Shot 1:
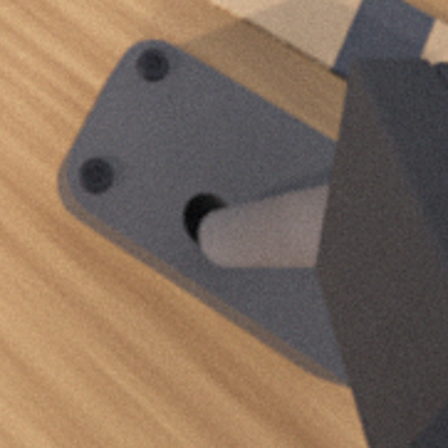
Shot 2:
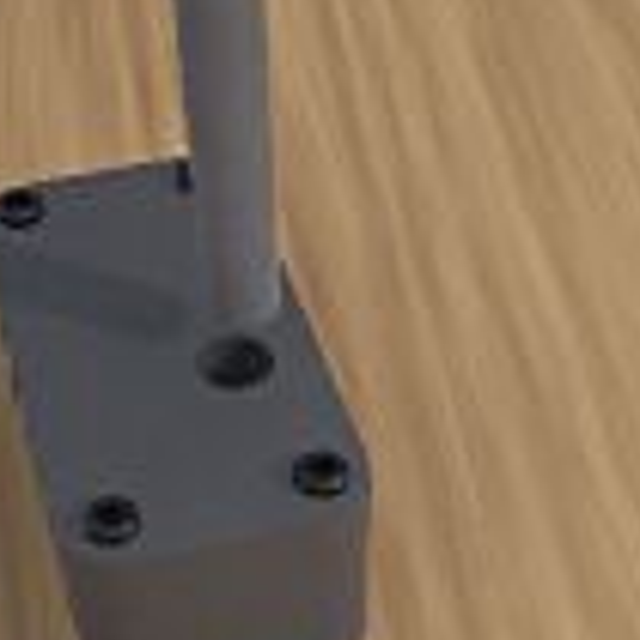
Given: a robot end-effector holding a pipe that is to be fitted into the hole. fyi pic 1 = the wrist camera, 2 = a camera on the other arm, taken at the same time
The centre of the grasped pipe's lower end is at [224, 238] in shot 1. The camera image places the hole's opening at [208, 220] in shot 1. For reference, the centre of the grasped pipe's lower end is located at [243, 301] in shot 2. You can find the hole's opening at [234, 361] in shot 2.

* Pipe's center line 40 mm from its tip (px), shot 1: [301, 229]
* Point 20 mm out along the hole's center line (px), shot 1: [237, 214]
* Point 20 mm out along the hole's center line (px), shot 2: [223, 214]
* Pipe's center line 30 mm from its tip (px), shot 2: [223, 54]
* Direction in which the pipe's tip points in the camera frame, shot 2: [-0.01, 0.63, 0.78]
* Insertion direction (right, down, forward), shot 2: [-0.02, 0.63, 0.78]
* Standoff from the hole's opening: 6.2 mm
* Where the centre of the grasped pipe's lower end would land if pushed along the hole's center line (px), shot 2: [246, 344]
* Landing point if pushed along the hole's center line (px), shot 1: [216, 238]
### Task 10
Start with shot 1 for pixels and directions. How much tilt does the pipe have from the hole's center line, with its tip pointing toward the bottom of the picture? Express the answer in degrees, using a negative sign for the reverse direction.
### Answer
0
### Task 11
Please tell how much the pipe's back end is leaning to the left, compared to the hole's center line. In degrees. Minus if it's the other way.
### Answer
0
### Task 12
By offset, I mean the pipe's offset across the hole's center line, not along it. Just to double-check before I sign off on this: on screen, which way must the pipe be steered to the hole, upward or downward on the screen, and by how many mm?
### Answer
Upward, 2.8 mm
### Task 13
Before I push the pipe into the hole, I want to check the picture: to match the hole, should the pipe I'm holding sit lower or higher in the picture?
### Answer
higher
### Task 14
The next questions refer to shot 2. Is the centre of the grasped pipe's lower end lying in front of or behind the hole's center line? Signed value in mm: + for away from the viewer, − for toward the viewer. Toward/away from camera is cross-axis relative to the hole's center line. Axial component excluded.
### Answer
2.7
